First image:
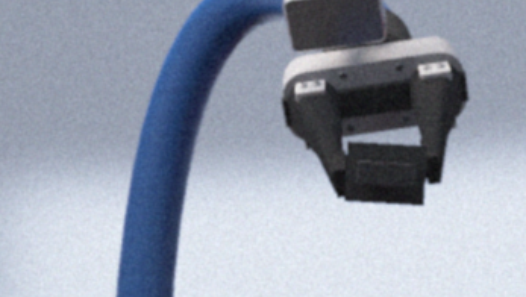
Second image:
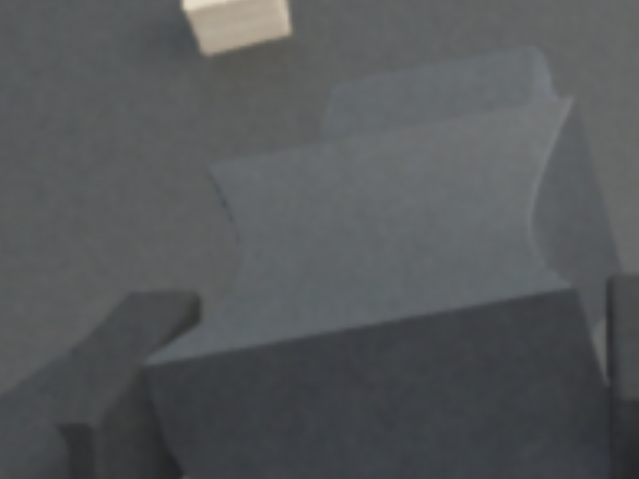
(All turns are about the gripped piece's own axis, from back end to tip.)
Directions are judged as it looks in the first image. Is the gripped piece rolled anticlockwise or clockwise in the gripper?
Clockwise
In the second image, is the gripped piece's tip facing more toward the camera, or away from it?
Away
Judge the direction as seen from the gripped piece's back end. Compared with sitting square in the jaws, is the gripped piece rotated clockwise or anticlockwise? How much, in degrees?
Anticlockwise, 11°
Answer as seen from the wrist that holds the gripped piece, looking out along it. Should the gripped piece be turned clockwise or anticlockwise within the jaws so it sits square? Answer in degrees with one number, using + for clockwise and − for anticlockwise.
11
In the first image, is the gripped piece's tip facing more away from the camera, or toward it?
Toward
